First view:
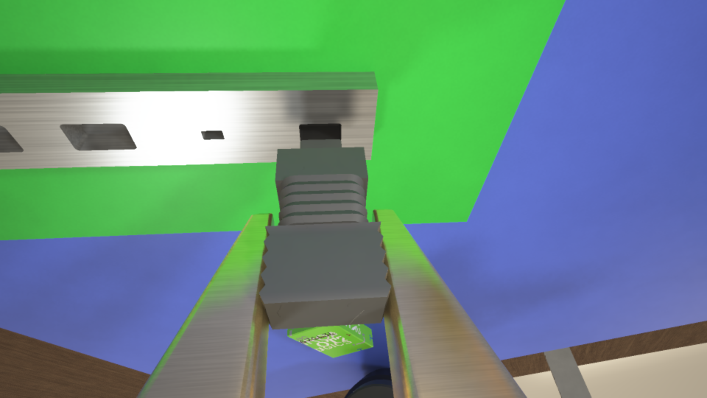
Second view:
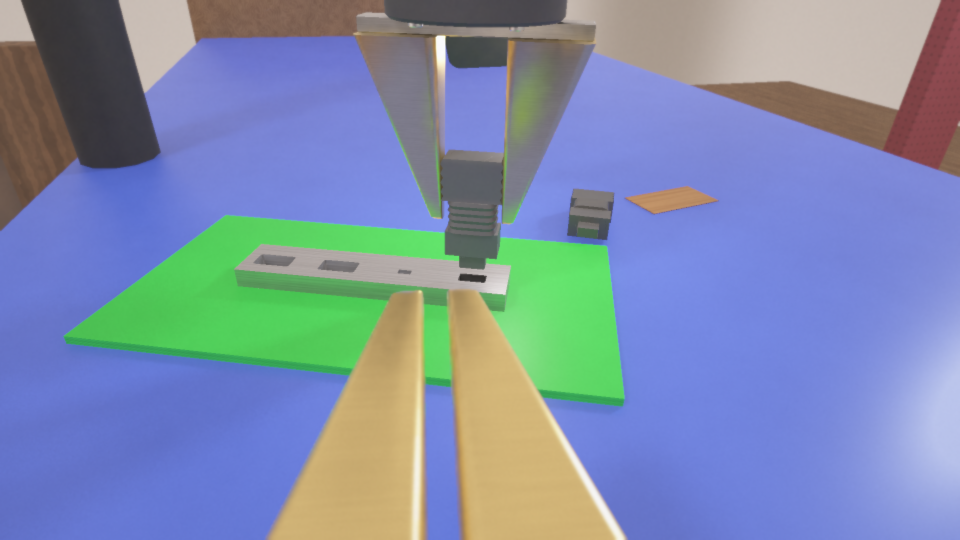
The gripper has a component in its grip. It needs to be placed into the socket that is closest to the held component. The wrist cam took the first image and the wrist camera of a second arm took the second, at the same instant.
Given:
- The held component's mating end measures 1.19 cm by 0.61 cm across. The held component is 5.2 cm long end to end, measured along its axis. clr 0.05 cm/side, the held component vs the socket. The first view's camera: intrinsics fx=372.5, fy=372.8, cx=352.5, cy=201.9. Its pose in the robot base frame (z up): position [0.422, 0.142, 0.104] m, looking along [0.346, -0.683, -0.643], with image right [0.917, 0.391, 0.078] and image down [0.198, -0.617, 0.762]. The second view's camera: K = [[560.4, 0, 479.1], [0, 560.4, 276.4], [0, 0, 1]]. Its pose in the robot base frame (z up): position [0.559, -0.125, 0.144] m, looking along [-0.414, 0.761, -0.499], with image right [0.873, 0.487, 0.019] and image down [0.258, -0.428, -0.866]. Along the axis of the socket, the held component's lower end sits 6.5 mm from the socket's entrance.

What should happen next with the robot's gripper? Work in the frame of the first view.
It's lined up and straight, so push it straight in.
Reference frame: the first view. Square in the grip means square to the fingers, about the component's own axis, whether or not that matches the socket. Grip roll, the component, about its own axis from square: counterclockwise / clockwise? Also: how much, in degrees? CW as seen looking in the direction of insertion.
0 degrees
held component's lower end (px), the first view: [321, 147]
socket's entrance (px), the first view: [320, 133]
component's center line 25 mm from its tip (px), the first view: [323, 212]
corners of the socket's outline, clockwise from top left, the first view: [298, 124], [341, 123], [341, 141], [300, 142]
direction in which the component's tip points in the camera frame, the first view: [-0.08, -0.76, 0.64]
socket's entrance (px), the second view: [472, 278]
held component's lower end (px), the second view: [472, 265]
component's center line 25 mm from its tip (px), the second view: [473, 215]
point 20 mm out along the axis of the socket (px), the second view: [473, 239]
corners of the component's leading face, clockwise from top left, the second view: [461, 261], [485, 263], [483, 269], [459, 267]
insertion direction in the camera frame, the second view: [-0.02, 0.87, 0.50]
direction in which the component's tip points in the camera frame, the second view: [-0.02, 0.87, 0.50]
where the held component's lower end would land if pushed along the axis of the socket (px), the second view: [472, 278]
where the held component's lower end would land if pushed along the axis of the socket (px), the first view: [320, 133]
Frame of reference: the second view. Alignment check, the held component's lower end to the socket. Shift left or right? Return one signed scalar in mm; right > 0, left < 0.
0.0
